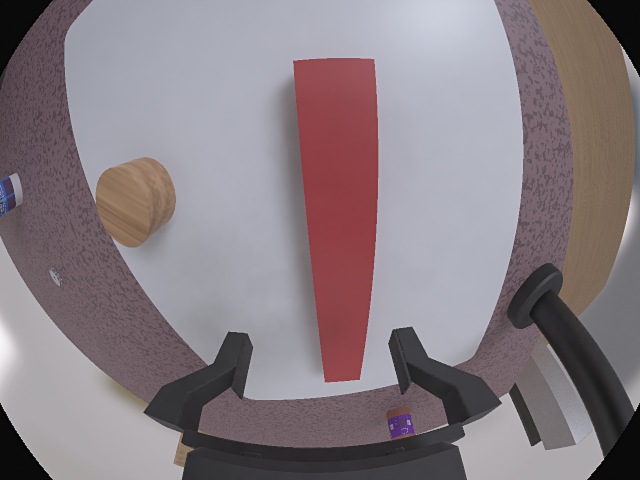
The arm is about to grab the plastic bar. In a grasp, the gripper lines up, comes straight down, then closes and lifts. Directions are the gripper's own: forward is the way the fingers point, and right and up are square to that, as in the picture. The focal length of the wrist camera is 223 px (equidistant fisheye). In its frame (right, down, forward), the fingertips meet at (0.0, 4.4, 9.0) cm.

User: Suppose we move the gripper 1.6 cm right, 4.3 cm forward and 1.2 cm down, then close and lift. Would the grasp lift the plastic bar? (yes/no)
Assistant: no
